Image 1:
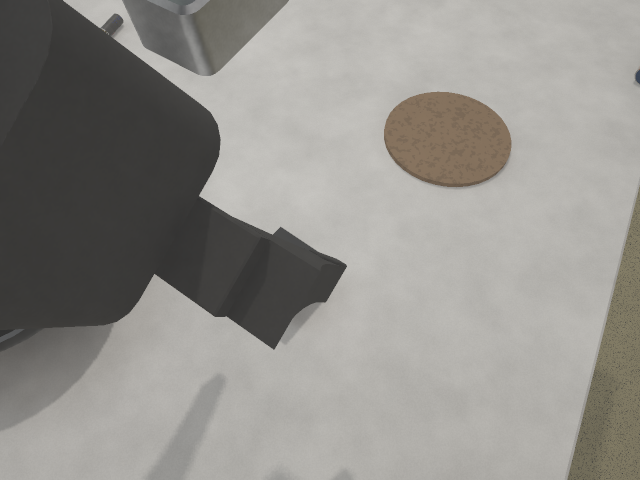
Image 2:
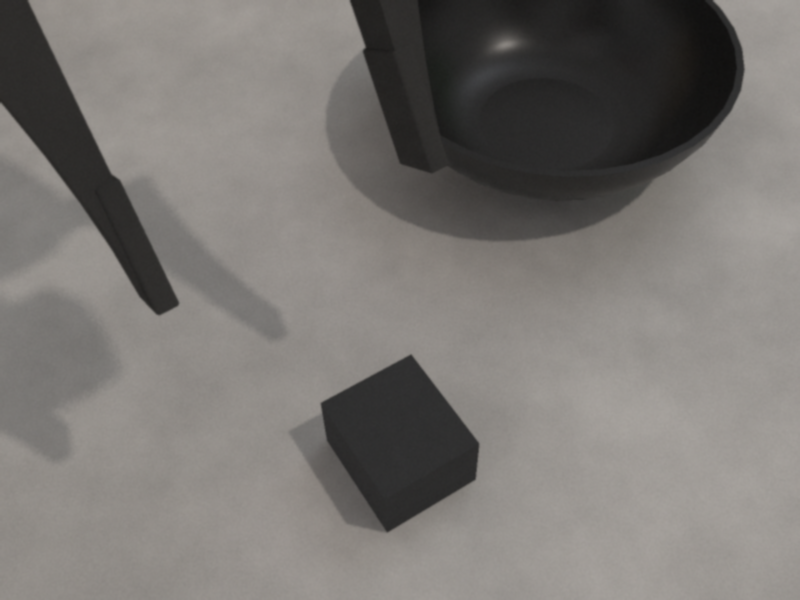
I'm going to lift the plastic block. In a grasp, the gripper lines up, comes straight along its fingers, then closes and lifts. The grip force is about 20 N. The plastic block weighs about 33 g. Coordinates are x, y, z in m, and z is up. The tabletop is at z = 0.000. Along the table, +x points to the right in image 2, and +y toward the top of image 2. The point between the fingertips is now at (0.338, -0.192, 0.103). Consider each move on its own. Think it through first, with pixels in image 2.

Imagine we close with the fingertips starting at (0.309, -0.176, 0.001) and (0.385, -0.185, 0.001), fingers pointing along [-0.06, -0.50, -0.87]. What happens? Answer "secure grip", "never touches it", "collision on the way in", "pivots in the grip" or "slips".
Open fingertips: (252, 378) and (459, 398)
Their height above the table: 0.001 m
Way in: a finger hits the table at (464, 379).
Answer: collision on the way in

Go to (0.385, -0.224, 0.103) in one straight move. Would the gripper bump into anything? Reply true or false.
Path of the gripper's tip: (298, 229) to (481, 323)
Height above the table: 0.103 m to 0.103 m
Nothing is in the way.
Answer: false

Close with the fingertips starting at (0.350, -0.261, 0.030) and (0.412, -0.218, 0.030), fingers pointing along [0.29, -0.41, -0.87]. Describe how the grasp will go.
Open fingertips: (351, 577) and (555, 440)
Their height above the table: 0.030 m
Way in: clear.
Between the pads: nothing. They close 0.007 m to the side of it.
Answer: The fingers miss it, and close on air.

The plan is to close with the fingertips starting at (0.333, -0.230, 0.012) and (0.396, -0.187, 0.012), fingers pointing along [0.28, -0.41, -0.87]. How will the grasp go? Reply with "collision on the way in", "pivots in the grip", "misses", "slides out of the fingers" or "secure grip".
Open fingertips: (304, 502) and (492, 386)
Their height above the table: 0.012 m
Way in: clear.
The fingers overlap it by 0.020 m from their tips.
Width at the pads: 0.035 m
Once gripped, the pads press on it head-on.
Weight: about 33 g
Center of mass: (399, 441)
The pads can hold that.
Answer: secure grip

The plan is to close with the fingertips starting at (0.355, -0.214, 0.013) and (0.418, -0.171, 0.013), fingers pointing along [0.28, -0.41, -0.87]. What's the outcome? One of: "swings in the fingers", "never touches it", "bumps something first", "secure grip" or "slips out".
Open fingertips: (374, 457) and (551, 347)
Their height above the table: 0.013 m
Way in: a finger hits the plastic block at (341, 402).
Answer: bumps something first

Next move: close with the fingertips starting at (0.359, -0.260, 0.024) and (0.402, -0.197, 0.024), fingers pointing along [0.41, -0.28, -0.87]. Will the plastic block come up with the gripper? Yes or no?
Open fingertips: (383, 582) and (514, 394)
Their height above the table: 0.024 m
Way in: clear.
The fingers overlap it by 0.006 m from their tips.
They meet a corner or a slope.
That's too steep for friction to hold.
Answer: No

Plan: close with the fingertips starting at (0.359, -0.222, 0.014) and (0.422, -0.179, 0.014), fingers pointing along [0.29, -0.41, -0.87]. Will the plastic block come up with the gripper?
Open fingertips: (386, 479) and (565, 364)
Their height above the table: 0.014 m
Way in: a finger hits the plastic block at (354, 426).
Answer: No.
